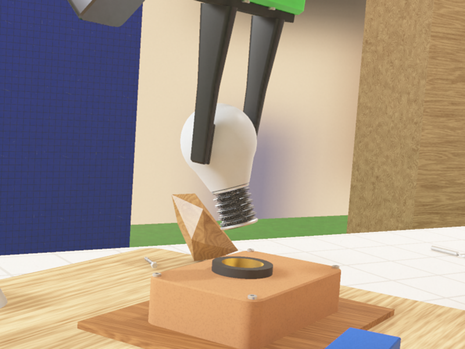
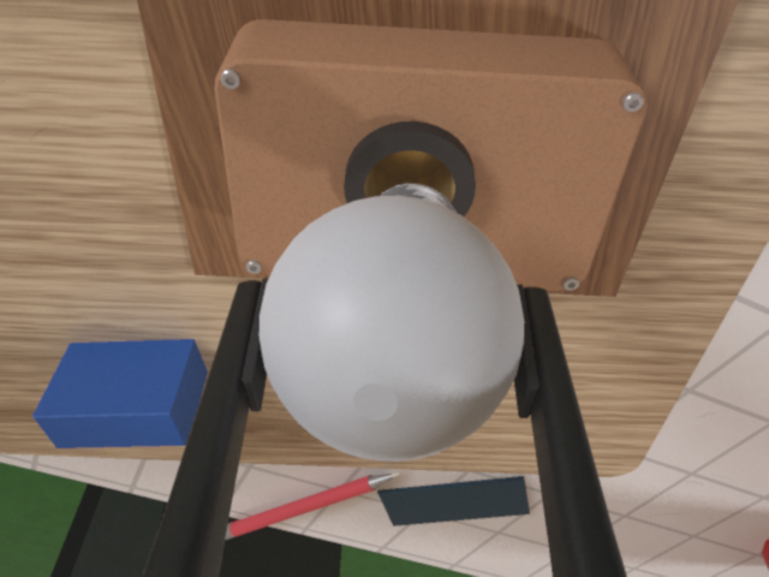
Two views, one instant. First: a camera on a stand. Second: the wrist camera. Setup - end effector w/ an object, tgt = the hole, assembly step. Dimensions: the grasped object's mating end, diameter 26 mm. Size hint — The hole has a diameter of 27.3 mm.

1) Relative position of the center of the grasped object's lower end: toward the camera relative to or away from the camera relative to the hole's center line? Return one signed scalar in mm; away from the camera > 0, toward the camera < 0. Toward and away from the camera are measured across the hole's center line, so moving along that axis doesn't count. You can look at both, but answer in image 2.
-4.4
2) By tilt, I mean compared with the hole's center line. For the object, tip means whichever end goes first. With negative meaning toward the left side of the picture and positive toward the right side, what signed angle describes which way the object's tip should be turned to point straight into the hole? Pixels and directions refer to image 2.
-4°
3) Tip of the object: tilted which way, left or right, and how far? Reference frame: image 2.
4° to the right
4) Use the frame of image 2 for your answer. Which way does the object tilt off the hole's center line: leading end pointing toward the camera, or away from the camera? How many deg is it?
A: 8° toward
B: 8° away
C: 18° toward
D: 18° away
D
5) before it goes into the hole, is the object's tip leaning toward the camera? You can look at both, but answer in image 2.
no
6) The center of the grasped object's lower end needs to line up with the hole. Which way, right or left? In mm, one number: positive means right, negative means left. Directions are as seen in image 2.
-0.6
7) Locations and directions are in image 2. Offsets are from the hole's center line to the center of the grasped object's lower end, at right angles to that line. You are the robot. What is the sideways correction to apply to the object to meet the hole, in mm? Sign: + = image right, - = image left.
-0.6 mm
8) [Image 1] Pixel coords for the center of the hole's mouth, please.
(242,262)
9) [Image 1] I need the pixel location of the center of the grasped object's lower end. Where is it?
(239,225)
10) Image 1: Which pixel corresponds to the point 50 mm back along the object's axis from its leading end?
(221,150)
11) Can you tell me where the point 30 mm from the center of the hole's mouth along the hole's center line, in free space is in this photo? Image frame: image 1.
(245,217)
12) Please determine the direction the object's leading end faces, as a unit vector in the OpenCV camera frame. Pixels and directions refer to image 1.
[0.24, 0.97, 0.03]
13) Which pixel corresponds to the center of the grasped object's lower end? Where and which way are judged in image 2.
(412,227)
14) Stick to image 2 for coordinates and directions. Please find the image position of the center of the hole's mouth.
(409,190)
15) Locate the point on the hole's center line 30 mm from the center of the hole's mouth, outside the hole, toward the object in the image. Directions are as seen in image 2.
(410,254)
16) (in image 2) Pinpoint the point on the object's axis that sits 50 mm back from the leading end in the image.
(394,311)
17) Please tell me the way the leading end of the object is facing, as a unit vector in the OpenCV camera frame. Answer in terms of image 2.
[0.11, -0.42, 0.90]
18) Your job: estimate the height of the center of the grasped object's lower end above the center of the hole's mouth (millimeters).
24.0 mm
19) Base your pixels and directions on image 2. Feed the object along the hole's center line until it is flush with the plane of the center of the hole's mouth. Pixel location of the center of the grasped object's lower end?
(411,177)
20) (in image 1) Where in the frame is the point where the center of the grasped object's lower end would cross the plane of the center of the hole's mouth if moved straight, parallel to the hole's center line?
(237,261)
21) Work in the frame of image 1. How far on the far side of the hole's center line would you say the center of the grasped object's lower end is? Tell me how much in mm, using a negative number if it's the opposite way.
2.5
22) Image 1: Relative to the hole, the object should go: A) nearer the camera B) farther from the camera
A
